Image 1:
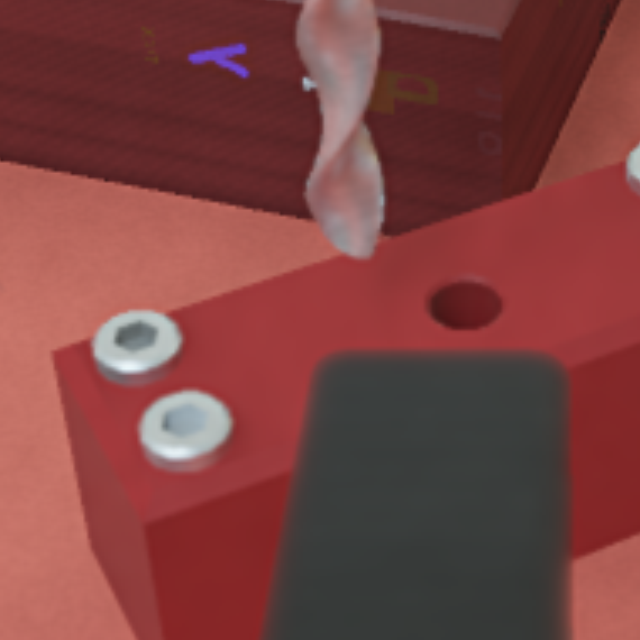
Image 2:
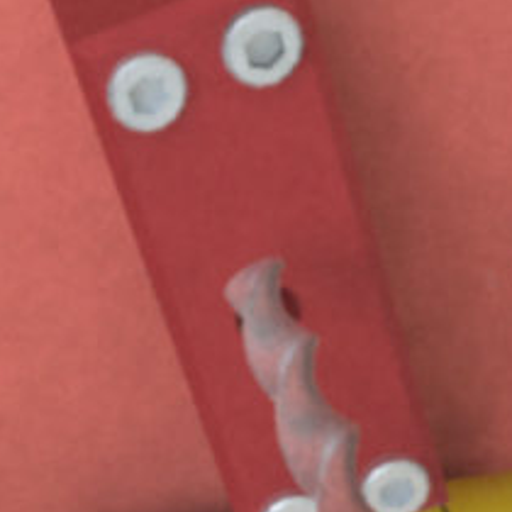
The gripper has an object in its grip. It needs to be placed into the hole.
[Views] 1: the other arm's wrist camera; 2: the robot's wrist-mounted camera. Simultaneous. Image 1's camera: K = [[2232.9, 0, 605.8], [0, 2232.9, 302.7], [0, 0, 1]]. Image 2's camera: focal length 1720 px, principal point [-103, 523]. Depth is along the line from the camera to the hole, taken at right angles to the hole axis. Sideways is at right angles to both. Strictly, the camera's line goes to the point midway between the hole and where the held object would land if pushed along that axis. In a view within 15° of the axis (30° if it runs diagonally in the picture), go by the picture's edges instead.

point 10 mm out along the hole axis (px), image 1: [462, 204]
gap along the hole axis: 11.4 mm
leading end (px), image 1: [346, 237]
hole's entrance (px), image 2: [269, 316]
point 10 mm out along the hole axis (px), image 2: [293, 365]
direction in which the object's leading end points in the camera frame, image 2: [0.00, -0.54, 0.84]
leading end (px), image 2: [254, 278]

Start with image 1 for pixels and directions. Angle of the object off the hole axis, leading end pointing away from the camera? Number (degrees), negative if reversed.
1
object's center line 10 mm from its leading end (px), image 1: [341, 131]
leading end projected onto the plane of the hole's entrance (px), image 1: [354, 350]
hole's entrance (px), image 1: [465, 302]
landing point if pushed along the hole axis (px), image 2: [228, 226]
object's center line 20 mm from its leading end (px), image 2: [301, 393]

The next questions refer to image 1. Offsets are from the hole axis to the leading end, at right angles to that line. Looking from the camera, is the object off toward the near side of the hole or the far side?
Near side

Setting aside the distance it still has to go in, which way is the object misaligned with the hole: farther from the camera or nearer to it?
Nearer

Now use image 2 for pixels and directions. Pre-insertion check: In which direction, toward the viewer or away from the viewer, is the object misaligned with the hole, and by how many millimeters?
Toward the viewer, 10.0 mm

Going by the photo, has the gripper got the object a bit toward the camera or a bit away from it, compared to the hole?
A bit toward the camera, 10.0 mm.
